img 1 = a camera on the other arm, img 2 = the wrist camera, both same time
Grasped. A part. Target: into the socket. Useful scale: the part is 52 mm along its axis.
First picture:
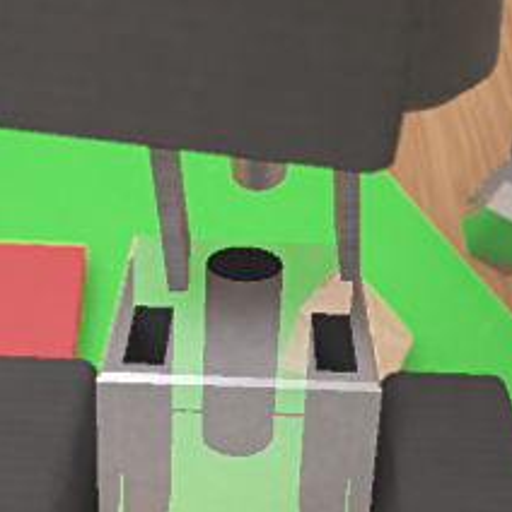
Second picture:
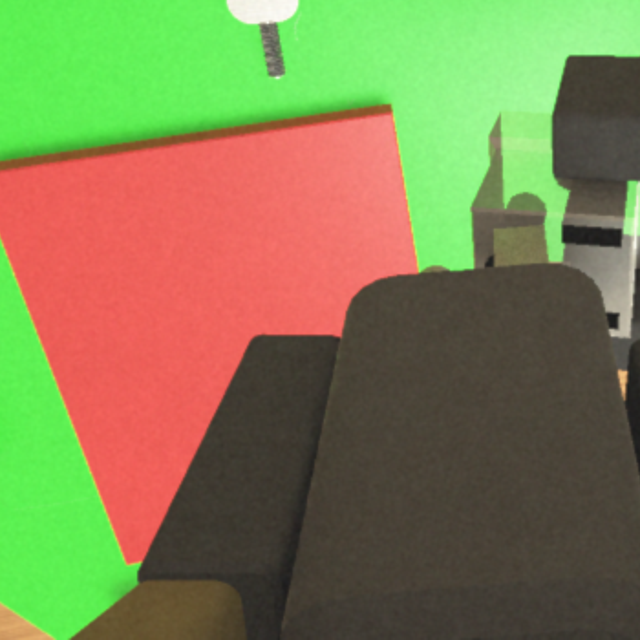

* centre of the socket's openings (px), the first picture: [243, 300]
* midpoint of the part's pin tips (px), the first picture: [261, 221]
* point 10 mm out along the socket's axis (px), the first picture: [248, 175]
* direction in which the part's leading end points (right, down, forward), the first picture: [0.05, 0.82, 0.57]
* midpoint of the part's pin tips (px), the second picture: [482, 273]
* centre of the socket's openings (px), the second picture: [551, 275]
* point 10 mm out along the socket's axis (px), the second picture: [539, 323]
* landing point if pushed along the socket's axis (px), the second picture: [486, 262]
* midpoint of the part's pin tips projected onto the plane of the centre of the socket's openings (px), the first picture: [260, 248]

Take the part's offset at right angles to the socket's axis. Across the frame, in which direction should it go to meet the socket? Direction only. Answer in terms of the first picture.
left

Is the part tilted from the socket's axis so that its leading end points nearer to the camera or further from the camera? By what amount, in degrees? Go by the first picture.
13 degrees further

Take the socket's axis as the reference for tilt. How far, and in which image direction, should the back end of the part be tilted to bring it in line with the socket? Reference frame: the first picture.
6° to the right

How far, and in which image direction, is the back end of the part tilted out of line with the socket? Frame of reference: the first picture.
6° to the left

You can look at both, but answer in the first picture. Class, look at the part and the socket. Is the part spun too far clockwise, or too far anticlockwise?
anticlockwise

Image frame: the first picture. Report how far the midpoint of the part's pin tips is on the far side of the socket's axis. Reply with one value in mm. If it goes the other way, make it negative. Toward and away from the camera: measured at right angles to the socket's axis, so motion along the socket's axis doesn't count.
+8.5

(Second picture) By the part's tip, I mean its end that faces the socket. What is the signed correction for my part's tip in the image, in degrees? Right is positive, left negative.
14°

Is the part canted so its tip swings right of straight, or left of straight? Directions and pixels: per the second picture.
Left

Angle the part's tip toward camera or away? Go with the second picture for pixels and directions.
away

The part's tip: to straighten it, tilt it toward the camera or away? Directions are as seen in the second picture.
Away, by 2°.

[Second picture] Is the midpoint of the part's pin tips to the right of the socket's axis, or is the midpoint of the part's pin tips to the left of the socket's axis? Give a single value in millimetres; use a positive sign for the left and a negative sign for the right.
+8.5

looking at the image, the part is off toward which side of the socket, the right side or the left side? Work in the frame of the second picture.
the left side
